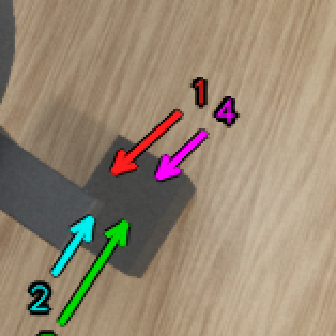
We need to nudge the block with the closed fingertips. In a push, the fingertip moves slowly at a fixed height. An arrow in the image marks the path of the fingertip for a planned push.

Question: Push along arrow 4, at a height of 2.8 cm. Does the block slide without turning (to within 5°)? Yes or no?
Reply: Yes
